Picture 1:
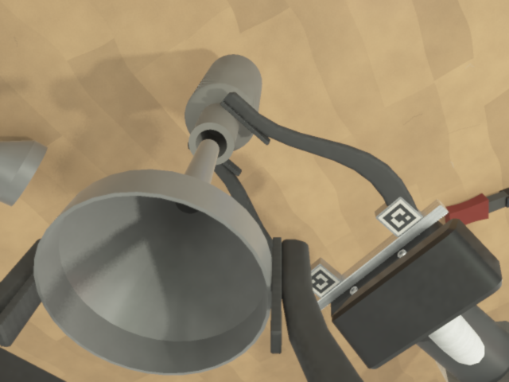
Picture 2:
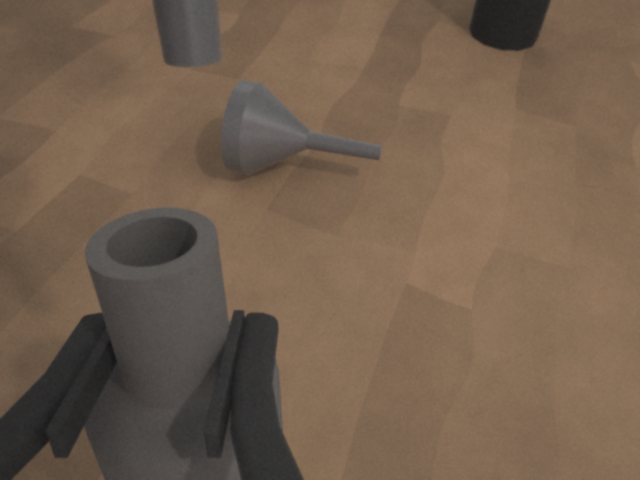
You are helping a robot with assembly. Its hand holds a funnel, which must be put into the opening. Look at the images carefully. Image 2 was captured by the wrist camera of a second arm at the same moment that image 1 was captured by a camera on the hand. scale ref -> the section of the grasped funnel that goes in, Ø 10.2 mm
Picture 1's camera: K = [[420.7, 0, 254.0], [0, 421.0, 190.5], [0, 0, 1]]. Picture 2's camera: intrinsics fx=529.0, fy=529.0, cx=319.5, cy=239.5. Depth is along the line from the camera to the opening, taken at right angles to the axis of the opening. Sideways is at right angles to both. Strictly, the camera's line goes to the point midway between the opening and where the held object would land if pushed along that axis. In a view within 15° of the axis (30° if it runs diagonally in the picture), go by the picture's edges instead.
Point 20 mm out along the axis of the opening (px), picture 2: (128, 126)
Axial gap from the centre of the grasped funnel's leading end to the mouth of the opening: 28.6 mm
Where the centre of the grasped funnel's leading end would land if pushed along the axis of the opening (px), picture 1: (218, 124)
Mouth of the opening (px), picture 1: (211, 144)
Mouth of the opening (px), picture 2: (152, 240)
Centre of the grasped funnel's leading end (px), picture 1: (208, 148)
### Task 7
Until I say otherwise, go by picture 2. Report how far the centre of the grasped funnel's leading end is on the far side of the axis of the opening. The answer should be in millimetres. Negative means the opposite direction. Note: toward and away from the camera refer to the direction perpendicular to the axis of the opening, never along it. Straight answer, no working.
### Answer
0.5
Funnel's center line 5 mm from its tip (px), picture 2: (188, 21)
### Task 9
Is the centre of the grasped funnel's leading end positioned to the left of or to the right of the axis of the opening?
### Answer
Right
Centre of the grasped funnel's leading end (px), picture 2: (193, 58)
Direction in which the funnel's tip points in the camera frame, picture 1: [0.05, -0.48, 0.88]
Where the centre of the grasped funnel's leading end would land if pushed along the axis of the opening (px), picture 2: (215, 228)
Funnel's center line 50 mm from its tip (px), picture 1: (182, 217)
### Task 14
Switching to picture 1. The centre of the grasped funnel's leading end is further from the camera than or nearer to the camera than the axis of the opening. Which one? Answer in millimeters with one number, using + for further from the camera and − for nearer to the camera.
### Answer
-10.5
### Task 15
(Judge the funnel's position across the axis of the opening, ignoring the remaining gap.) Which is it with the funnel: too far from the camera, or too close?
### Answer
Too close to the camera, 10.5 mm.
